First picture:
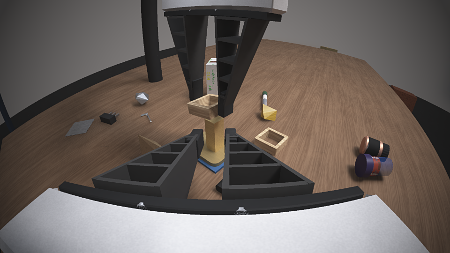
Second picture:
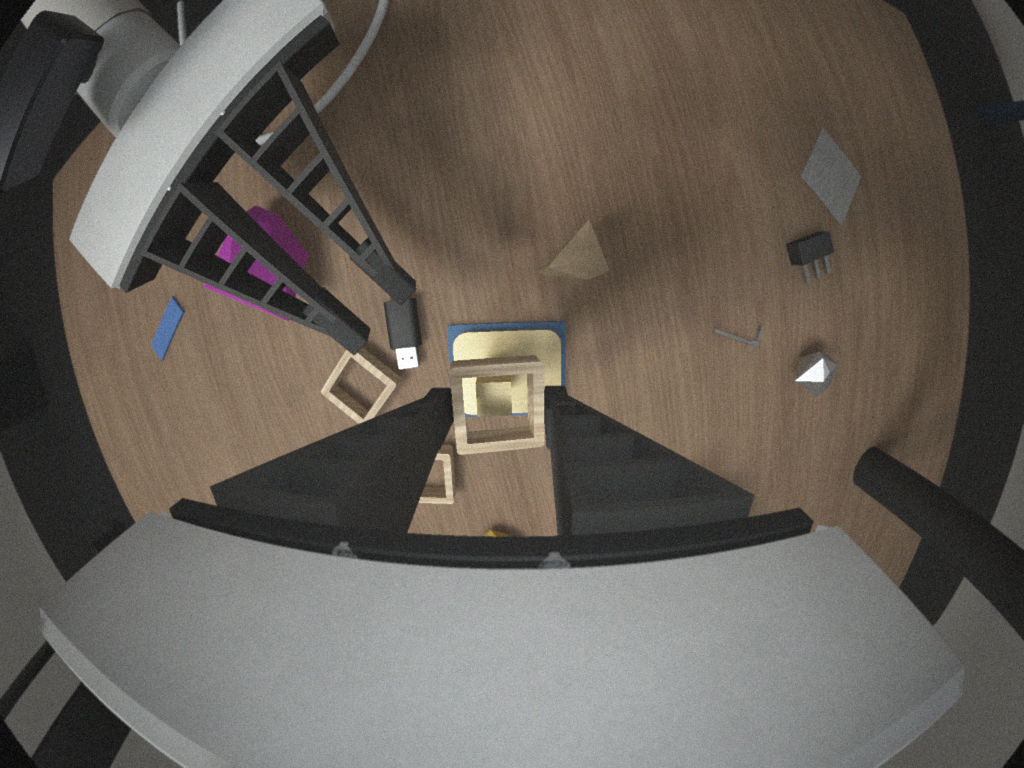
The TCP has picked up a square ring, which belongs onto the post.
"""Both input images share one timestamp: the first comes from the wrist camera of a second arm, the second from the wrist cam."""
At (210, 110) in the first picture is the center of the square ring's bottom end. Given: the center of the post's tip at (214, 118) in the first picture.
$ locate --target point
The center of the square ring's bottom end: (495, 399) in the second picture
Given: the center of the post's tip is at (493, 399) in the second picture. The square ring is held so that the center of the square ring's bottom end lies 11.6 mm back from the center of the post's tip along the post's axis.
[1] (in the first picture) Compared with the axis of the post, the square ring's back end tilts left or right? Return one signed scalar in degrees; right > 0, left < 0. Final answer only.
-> -5

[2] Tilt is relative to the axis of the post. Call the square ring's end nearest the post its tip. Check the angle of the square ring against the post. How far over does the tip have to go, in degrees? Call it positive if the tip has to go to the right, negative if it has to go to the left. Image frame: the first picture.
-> -5°

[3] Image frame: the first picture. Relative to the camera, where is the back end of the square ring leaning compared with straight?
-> Away from the camera

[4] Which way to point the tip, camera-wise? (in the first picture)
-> Away from the camera.

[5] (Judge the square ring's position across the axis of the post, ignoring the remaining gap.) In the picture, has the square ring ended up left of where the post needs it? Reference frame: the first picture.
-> Yes

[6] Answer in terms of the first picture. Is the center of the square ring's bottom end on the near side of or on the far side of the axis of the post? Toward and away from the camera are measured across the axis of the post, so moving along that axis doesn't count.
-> near side

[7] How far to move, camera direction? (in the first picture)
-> 2 mm away from the camera.

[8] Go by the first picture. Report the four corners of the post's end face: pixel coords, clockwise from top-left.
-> (204, 118), (214, 113), (223, 118), (214, 123)

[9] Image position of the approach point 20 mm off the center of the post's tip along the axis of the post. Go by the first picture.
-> (213, 103)

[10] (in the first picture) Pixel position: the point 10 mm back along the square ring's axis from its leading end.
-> (209, 102)

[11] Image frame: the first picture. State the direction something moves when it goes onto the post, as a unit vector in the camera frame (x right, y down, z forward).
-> [0.00, 0.83, 0.55]

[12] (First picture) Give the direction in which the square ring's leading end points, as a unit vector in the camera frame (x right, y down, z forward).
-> [0.11, 0.88, 0.46]

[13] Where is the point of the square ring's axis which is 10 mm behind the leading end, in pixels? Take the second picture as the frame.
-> (498, 407)

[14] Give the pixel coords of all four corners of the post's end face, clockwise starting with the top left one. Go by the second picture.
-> (475, 383), (511, 381), (512, 415), (477, 416)

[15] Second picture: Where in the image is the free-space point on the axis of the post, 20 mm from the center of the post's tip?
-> (492, 415)

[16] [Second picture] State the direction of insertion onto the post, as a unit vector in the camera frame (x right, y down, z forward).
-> [-0.04, -0.27, 0.96]

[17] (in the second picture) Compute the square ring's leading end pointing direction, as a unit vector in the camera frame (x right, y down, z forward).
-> [-0.18, -0.27, 0.95]

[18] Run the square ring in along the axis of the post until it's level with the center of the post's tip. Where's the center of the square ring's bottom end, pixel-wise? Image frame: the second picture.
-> (496, 391)

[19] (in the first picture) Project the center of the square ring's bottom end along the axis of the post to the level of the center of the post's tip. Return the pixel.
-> (210, 119)
